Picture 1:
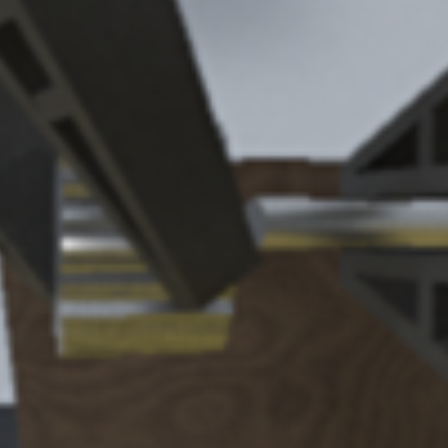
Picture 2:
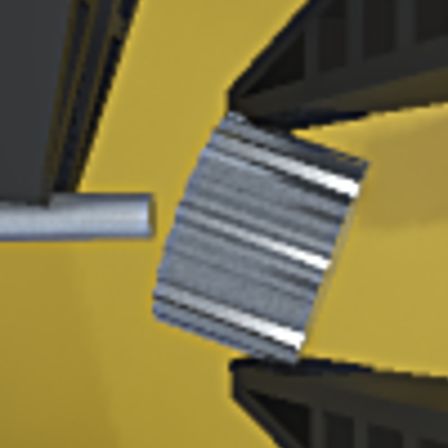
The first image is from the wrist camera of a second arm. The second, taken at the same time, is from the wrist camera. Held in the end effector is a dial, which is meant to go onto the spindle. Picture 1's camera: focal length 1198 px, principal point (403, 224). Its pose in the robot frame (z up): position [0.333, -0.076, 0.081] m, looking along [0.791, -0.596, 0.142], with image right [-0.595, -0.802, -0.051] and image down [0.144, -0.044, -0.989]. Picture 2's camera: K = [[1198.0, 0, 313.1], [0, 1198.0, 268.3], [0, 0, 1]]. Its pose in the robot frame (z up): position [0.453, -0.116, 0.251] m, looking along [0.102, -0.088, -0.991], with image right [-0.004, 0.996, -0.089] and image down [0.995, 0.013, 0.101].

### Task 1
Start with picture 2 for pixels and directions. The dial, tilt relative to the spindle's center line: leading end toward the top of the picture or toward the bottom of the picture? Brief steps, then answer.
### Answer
Leading end at (194, 216)
10 mm back along its center line: (268, 243)
If it were straight, that would be at (273, 215)
The difference has a component of 28.2 px toward the bottom of the picture
At about 7.94 px/mm, that's 28.2 / 7.94 = 3.6 mm
Its rear end leans asin(3.6 / 10) = 21° that way, so its leading end points toward the top of the picture
Answer: up
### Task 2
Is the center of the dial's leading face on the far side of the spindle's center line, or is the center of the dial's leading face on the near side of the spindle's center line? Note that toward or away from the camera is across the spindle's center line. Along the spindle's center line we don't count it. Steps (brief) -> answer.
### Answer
Picture 2: leading end at (194, 216), spindle at (152, 215)
Picture 1: leading end at (217, 236), spindle at (253, 223)
Let g be the gap along the axis, d the offset away from picture 2's camera, and s the offset downward in picture 2
s ≈ 0.2 mm
In picture 2 it looks 5.3 mm out along the axis: 0.98 g + 0.17 d = 5.3
In picture 1 it looks 1.6 mm across the axis (down is positive): 1.0 d + 0.09 s = 1.6
Solving: g = 5.1 mm, d = 1.6 mm
Answer: far side
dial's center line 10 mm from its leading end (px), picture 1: (133, 236)
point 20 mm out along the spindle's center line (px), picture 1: (102, 223)
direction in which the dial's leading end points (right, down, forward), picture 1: [0.95, 0.00, 0.30]
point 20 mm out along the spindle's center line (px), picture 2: (312, 213)
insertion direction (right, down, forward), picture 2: [-1.00, 0.01, 0.04]
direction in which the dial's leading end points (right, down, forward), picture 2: [-0.94, -0.34, 0.06]
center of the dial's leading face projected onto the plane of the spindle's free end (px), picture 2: (154, 217)
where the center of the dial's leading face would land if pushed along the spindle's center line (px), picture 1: (253, 236)
